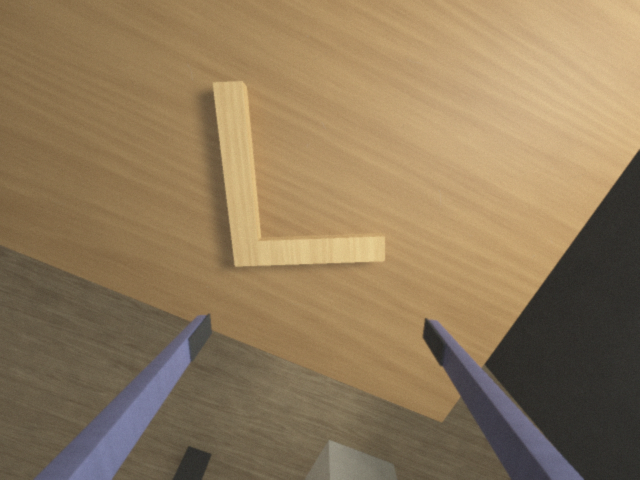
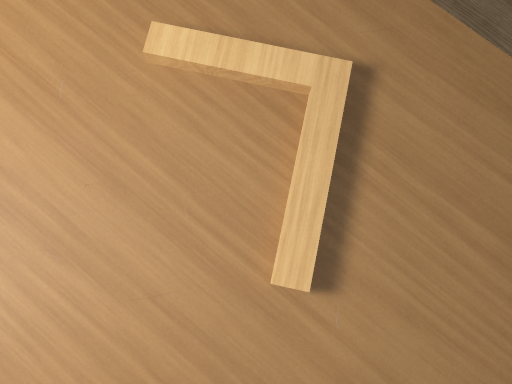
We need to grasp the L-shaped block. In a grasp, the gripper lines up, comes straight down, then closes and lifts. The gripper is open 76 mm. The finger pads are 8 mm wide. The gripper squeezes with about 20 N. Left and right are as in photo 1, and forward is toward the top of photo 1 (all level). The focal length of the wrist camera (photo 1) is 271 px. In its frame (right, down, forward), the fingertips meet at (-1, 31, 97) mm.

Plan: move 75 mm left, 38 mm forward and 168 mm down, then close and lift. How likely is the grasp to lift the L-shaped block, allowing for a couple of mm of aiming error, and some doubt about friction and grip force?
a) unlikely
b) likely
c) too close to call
c

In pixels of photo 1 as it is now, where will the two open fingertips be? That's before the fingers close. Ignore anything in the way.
(198, 187) and (280, 189)

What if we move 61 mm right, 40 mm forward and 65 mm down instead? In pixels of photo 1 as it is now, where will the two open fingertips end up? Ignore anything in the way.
(359, 194) and (495, 197)

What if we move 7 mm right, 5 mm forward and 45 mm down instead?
(258, 267) and (405, 270)

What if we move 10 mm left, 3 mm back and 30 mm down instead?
(215, 294) and (377, 298)

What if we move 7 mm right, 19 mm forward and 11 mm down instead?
(235, 263) and (434, 267)

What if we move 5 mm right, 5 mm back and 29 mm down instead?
(246, 299) and (410, 302)

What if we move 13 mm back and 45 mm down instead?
(246, 300) and (390, 303)

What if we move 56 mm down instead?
(250, 268) and (386, 271)
